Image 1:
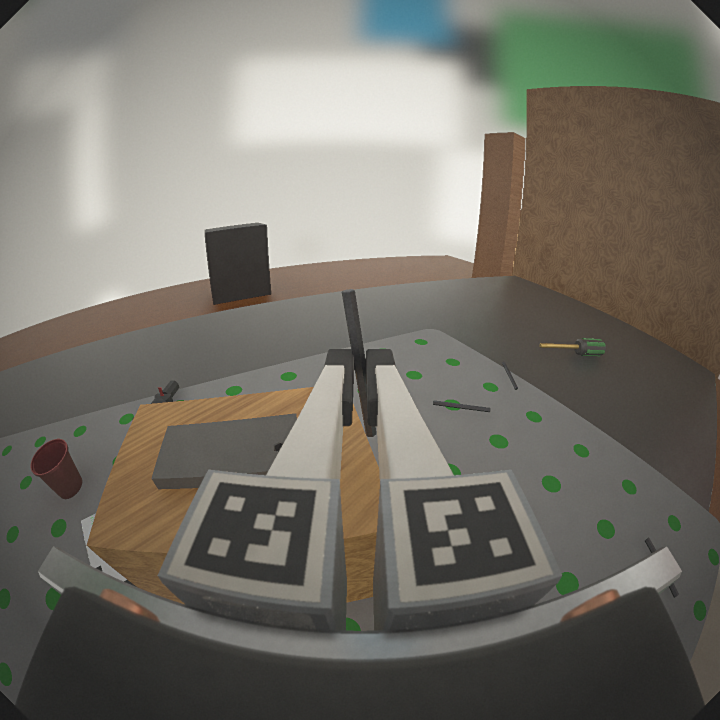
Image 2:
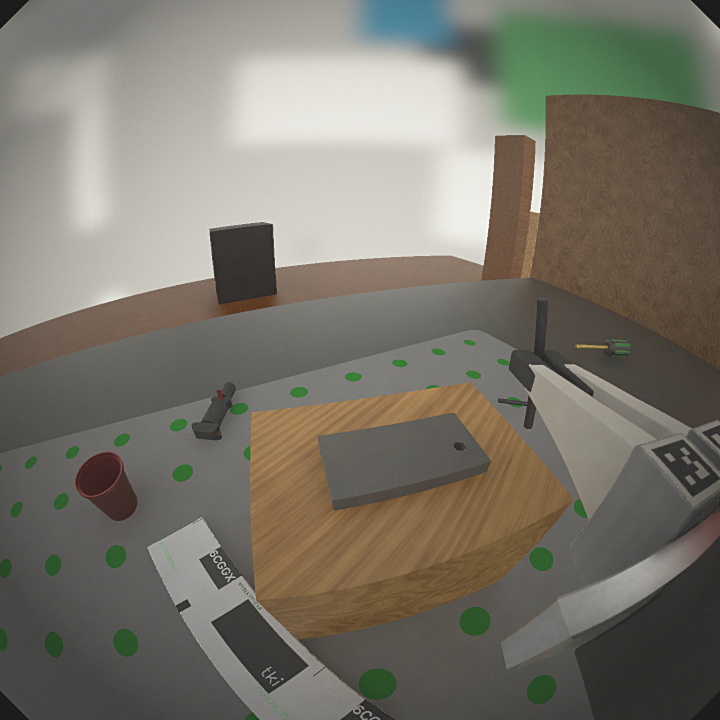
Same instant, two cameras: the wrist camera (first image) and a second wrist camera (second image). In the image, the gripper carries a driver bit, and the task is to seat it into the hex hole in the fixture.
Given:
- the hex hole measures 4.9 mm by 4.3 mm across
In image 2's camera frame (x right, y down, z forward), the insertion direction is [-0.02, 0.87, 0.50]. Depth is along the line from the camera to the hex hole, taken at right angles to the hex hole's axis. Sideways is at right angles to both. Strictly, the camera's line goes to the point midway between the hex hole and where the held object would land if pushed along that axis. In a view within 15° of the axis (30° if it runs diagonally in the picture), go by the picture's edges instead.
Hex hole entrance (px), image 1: [280, 446]
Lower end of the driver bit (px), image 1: [371, 434]
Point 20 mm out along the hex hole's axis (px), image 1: [271, 403]
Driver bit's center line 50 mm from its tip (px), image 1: [349, 300]
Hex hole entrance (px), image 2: [459, 445]
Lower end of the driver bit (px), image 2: [527, 426]
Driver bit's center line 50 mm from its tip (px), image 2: [542, 307]
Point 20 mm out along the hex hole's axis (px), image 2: [473, 402]
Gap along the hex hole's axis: 0.9 mm
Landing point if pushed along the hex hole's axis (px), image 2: [527, 428]
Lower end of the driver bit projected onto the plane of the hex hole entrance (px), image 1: [371, 436]
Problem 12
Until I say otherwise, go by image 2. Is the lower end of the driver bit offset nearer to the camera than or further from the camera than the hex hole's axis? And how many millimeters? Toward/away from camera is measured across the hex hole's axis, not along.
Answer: Further, 24.7 mm
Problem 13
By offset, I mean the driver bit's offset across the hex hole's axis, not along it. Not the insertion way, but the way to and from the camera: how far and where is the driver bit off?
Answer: 24.7 mm too far from the camera
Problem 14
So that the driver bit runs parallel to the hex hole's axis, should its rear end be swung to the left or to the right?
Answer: Right
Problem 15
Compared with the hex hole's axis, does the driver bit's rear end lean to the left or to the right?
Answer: Left
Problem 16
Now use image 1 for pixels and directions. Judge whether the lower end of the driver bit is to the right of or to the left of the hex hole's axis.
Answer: Right
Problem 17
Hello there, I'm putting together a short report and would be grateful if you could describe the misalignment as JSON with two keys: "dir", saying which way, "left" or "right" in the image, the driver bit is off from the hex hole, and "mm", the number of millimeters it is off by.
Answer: {"dir": "right", "mm": 33.4}
